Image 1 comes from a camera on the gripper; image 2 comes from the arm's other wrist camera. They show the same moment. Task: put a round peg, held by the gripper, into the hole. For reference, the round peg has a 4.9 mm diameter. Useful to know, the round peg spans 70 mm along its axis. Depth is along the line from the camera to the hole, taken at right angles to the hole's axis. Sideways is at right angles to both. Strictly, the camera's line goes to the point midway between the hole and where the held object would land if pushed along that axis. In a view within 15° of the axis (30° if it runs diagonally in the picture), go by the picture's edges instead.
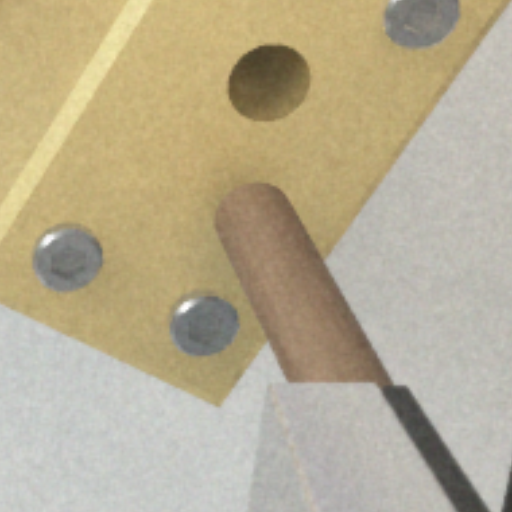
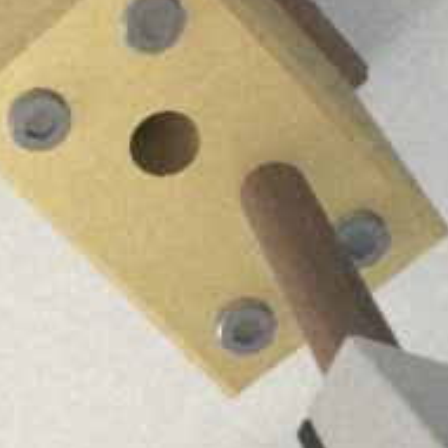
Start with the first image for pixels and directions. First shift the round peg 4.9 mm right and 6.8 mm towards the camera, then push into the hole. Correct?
Yes. It's already straight, so go ahead.
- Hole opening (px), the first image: (269, 83)
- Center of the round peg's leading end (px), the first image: (253, 218)
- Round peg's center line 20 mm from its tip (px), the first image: (327, 361)
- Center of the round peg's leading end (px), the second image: (273, 192)
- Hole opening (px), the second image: (165, 144)
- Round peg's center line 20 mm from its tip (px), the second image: (342, 325)
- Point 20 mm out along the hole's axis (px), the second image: (218, 269)
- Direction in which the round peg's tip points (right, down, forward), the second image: [0.01, -0.51, 0.86]
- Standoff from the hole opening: 2.0 mm
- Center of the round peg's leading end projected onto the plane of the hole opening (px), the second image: (267, 181)
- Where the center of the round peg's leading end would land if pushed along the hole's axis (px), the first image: (246, 205)
